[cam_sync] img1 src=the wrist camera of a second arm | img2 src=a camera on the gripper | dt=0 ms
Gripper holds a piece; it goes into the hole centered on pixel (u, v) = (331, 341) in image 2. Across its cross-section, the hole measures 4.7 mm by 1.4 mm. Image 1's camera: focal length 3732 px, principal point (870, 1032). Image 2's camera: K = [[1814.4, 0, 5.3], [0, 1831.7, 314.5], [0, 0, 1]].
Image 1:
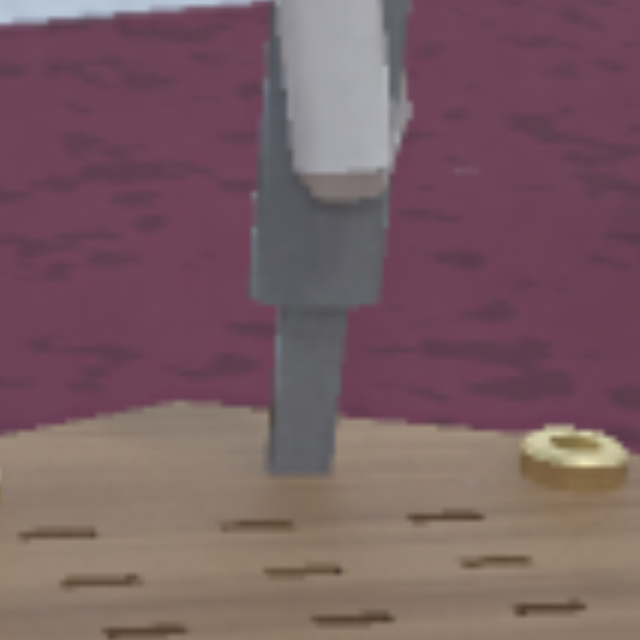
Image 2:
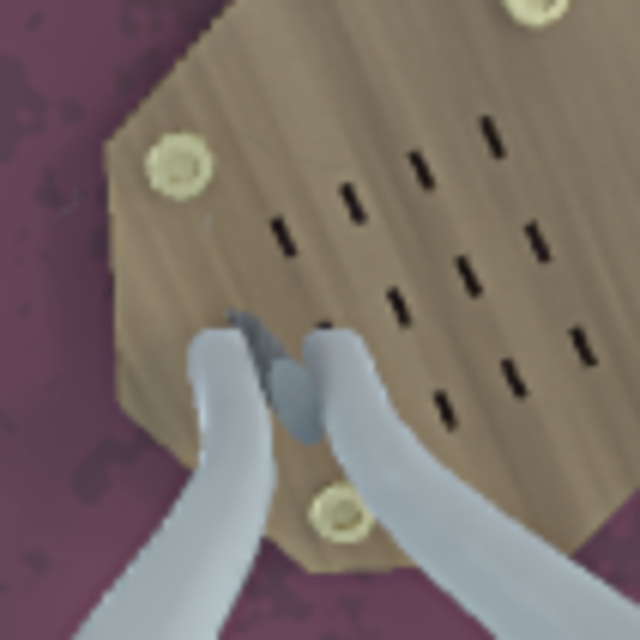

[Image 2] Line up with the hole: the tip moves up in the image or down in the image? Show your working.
Tip at (236, 326), hole at (331, 341)
Gap along the axis ≈ 0.2 mm
Pushed straight in, it lands at (236, 326)
Its miss has a component of 14.7 px up in the image
Scale that way ≈ 9.35 px/mm
Offset = 14.7 / 9.35 = 1.6 mm
Answer: down

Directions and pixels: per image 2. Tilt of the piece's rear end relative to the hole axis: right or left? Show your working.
Tip at (236, 326)
30 mm back along its center line: (292, 395)
If it were straight, that would be at (277, 402)
The difference has a component of 14.7 px right
At about 11.26 px/mm, that's 14.7 / 11.26 = 1.3 mm
Its rear end leans asin(1.3 / 30) = 2° that way, so its tip points left
Answer: right

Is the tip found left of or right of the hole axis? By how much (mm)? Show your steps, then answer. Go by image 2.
Tip at (236, 326), hole at (331, 341)
Gap along the axis ≈ 0.2 mm
Pushed straight in, it lands at (236, 326)
Its miss has a component of 95.7 px left
Scale that way ≈ 9.51 px/mm
Offset = 95.7 / 9.51 = 10.1 mm
Answer: 10.1 mm left
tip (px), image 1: (298, 472)
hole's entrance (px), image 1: (256, 525)
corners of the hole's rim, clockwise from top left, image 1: (215, 522), (288, 519), (297, 527), (223, 531)
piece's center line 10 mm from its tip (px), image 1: (312, 319)
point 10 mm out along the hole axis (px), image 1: (266, 364)
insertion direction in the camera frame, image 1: [-0.13, 0.89, 0.44]
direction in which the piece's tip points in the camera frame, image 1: [-0.16, 0.87, 0.48]
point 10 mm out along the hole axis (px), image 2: (348, 364)
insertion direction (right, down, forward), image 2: [0.00, -0.22, 0.98]
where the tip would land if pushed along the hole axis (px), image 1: (298, 475)
